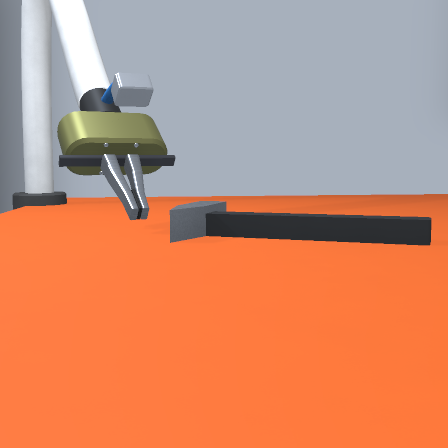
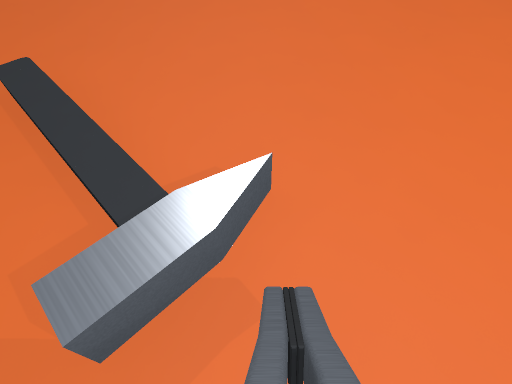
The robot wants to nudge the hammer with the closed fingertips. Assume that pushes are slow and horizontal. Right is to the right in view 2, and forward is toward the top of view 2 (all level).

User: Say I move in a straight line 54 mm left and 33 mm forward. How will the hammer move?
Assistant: It slides along with almost no turn.

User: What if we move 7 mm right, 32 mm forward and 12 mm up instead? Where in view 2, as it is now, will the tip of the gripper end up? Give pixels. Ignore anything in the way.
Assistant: (302, 219)
